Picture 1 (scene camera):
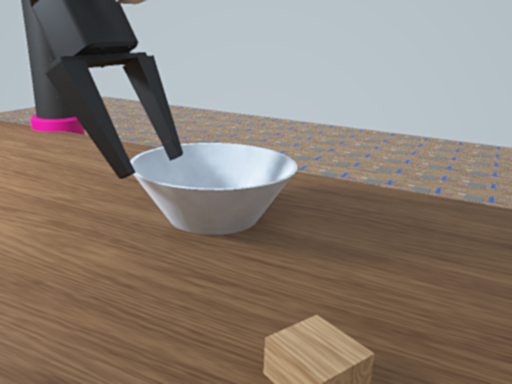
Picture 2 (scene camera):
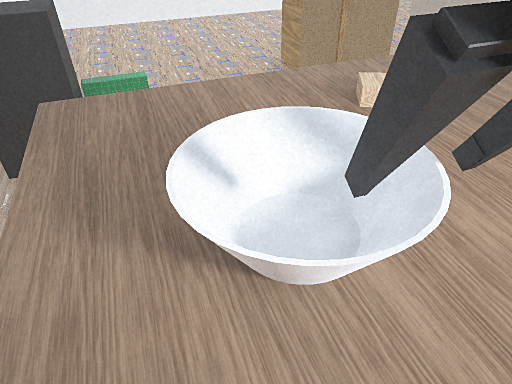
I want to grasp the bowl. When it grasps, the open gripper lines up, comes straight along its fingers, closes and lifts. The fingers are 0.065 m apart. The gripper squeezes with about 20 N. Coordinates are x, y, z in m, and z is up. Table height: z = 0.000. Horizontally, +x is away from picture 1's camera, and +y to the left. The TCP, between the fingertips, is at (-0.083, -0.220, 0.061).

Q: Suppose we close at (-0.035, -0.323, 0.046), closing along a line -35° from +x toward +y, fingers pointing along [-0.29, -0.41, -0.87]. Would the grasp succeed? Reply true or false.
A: false

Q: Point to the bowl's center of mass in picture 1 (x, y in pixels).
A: (213, 193)
